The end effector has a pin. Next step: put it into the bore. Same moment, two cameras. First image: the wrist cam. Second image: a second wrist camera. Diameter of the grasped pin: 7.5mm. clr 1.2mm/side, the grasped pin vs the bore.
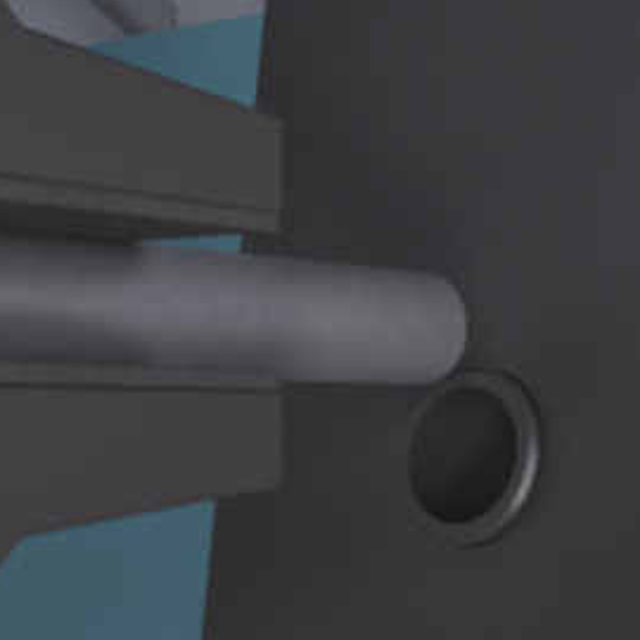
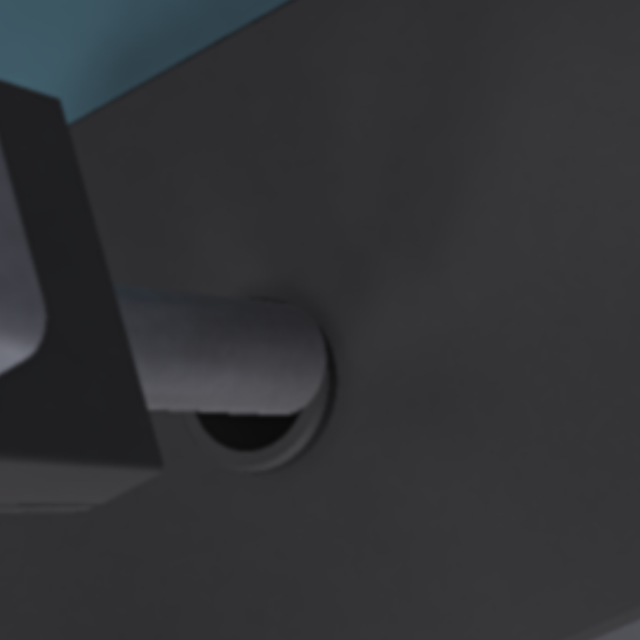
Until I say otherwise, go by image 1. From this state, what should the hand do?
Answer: Swing the pin's rear end 9° up in the image and 2° away from the camera, pivoting on its tip. Shift the pin 7.9 mm down in the image. Then push it straight in.
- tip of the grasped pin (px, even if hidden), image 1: (434, 329)
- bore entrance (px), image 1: (461, 454)
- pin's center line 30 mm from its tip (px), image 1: (41, 302)
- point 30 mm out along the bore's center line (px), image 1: (98, 377)
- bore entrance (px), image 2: (248, 383)
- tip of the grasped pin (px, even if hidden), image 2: (293, 359)
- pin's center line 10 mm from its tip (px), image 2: (183, 351)
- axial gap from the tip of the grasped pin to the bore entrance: 6.1 mm
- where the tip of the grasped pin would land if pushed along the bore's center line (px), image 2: (343, 370)
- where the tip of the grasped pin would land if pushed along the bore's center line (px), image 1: (495, 347)
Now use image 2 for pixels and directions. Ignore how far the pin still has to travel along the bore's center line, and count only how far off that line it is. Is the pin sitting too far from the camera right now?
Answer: No
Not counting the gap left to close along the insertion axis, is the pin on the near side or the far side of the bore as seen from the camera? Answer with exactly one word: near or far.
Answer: near
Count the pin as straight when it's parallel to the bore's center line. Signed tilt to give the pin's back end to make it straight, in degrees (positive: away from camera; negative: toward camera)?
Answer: -8°
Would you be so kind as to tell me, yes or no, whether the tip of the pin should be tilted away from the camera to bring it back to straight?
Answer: Yes
